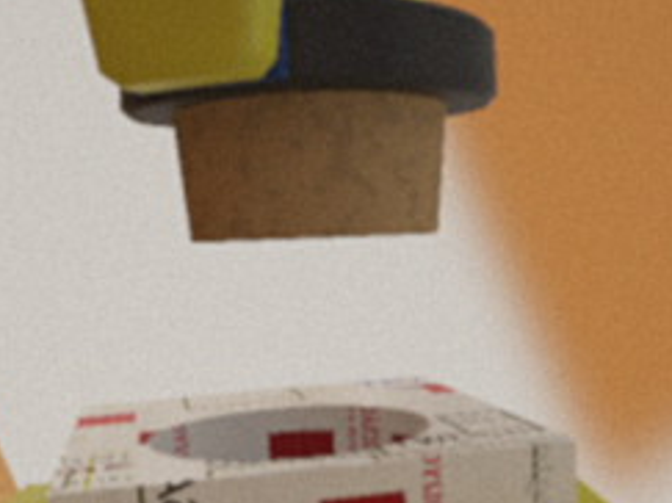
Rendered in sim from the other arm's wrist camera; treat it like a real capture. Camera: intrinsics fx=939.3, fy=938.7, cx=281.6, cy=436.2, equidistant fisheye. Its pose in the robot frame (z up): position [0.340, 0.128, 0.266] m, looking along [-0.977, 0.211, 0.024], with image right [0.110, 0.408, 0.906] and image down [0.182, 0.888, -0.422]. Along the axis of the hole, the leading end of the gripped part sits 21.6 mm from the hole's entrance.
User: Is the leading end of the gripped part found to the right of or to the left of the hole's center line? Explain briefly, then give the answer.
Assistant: Leading end at (314, 236), hole at (288, 429)
Gap along the axis ≈ 21.6 mm
Pushed straight in, it lands at (326, 415)
Its miss has a component of 39.0 px right
Scale that way ≈ 8.54 px/mm
Offset = 39.0 / 8.54 = 4.6 mm
Answer: Right

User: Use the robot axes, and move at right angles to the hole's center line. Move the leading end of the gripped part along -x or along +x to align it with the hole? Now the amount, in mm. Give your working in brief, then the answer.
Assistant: Move right ≈ -4.6 mm, along [0.13, 0.34, 0.93]
Move to the far side ≈ -7.8 mm, along [-0.99, 0.04, 0.12]
x: -4.6 × 0.13 + -7.8 × -0.99 = 7.1 mm
Answer: 7.1 mm +x

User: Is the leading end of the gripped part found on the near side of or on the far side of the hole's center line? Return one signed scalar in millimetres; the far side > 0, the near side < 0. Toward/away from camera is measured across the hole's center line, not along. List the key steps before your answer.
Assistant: Leading end at (314, 236), hole at (288, 429)
Gap along the axis ≈ 21.6 mm
Pushed straight in, it lands at (326, 415)
Its miss has a component of 11.7 px to the far side
Scale that way ≈ 1.51 px/mm
Offset = 11.7 / 1.51 = 7.7 mm
Answer: +7.7

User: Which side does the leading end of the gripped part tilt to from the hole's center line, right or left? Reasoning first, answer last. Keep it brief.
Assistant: Leading end at (314, 236)
20 mm back along its center line: (307, 70)
If it were straight, that would be at (302, 72)
The difference has a component of 4.8 px right
At about 8.45 px/mm, that's 4.8 / 8.45 = 0.6 mm
Its tail end leans asin(0.6 / 20) = 2° that way, so its leading end points left
Answer: Left

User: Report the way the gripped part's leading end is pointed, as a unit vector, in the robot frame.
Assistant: [-0.04, 0.93, -0.36]

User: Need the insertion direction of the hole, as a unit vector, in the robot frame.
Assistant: [0.00, 0.94, -0.34]

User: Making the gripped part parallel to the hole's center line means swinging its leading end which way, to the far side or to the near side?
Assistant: Near side

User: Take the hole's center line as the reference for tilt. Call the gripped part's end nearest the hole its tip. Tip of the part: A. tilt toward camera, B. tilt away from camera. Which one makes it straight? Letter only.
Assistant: A
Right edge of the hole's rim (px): (429, 419)
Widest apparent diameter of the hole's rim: 283 px
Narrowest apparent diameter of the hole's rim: 53 px
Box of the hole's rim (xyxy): [148, 405, 430, 461]
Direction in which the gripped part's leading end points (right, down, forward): [0.04, 0.97, 0.23]
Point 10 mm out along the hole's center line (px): (282, 341)
